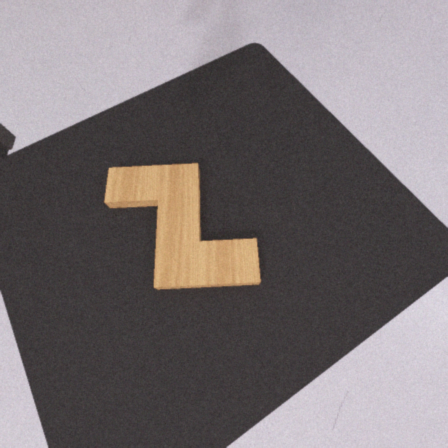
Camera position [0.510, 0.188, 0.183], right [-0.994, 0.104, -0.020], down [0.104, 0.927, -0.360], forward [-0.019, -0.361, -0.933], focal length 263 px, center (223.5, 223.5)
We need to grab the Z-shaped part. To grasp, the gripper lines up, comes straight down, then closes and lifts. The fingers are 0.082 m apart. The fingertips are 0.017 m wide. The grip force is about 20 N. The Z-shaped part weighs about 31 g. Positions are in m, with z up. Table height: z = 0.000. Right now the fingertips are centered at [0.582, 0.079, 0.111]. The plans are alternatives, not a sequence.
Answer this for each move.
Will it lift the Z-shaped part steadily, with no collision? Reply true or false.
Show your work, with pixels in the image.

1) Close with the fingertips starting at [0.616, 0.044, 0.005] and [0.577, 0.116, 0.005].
Open fingertips: [81, 153] and [127, 230]
Their height above the table: 0.005 m
Way in: clear.
The fingers overlap it by 0.005 m from their tips.
They meet a corner or a slope.
That's too steep for friction to hold.
Answer: false

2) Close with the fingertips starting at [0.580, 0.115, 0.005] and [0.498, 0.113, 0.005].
Open fingertips: [122, 229] and [234, 215]
Their height above the table: 0.005 m
Way in: clear.
The fingers overlap it by 0.005 m from their tips.
Width at the pads: 0.030 m
Once gripped, the pads press on it head-on.
Weight: about 31 g
Center of mass: [179, 222], 0.000 m horizontally from the middle of where it's gripped
The pads can hold that.
Answer: true

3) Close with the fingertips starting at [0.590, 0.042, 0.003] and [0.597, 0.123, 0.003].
Open fingertips: [114, 148] and [99, 243]
Their height above the table: 0.003 m
Way in: clear.
The fingers overlap it by 0.007 m from their tips.
Width at the pads: 0.029 m
Once gripped, the pads press on it head-on.
Weight: about 31 g
Center of mass: [179, 222], 0.062 m horizontally from the middle of where it's gripped
The pads can hold that.
Answer: true

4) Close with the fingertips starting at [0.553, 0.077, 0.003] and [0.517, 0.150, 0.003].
Open fingertips: [158, 180] and [212, 268]
Their height above the table: 0.003 m
Way in: a finger hits the Z-shaped part at [142, 177].
Answer: false

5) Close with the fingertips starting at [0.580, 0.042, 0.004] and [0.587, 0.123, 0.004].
Open fingertips: [125, 147] and [112, 241]
Their height above the table: 0.004 m
Way in: clear.
The fingers overlap it by 0.006 m from their tips.
Width at the pads: 0.029 m
Once gripped, the pads press on it head-on.
Weight: about 31 g
Center of mass: [179, 222], 0.058 m horizontally from the middle of where it's gripped
The pads can hold that.
Answer: true

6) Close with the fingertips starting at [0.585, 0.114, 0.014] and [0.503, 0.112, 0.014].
Open fingertips: [110, 223] and [227, 208]
Their height above the table: 0.014 m
Way in: clear.
Between the pads: nothing. They close 0.004 m short of it.
Answer: false
